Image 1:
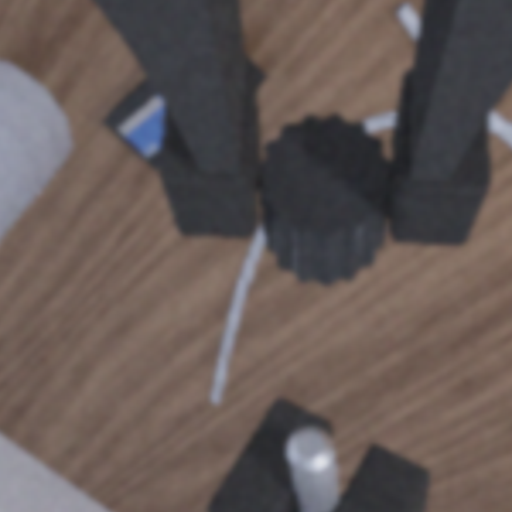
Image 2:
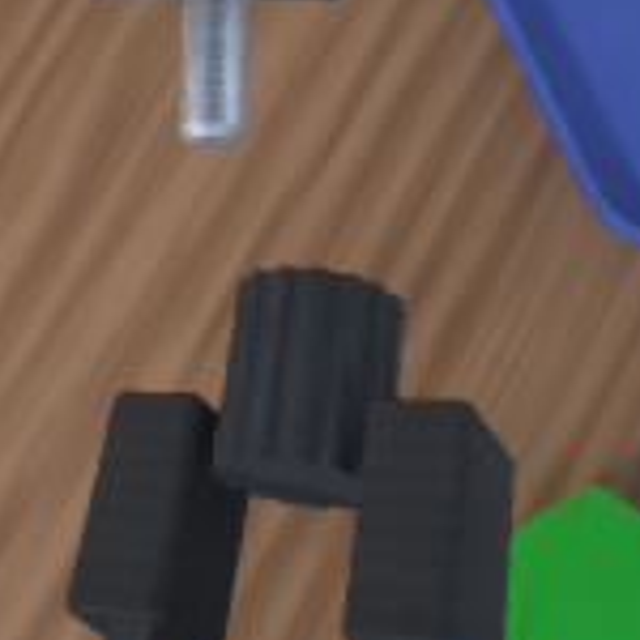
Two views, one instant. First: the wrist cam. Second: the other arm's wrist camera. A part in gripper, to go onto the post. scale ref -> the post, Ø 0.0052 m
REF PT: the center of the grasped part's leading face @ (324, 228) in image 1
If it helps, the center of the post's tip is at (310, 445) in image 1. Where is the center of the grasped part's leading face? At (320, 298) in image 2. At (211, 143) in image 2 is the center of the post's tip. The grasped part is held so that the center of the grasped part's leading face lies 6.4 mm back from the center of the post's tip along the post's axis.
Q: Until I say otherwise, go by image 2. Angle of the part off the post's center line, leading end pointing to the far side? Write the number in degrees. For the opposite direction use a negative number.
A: 7.1

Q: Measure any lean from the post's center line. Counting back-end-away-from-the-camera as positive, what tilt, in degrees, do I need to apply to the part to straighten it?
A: 7.1 degrees

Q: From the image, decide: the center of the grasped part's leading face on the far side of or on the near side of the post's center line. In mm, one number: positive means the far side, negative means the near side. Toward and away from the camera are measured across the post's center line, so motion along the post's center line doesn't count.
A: 23.3

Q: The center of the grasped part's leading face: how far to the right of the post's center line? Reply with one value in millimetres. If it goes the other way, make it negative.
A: 9.2

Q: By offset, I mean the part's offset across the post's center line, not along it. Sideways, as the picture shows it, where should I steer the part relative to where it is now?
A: Further left

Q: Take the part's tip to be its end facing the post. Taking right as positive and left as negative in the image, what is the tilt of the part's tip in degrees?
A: 6.8°
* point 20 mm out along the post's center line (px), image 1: (298, 371)
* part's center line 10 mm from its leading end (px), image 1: (324, 195)
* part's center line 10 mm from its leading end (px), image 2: (307, 412)
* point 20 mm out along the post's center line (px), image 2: (203, 414)
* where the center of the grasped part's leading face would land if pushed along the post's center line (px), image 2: (320, 227)
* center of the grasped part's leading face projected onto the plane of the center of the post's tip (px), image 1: (327, 254)

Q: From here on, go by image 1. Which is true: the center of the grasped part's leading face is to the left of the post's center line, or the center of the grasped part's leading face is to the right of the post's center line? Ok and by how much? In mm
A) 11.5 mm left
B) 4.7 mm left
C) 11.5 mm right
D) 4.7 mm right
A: D
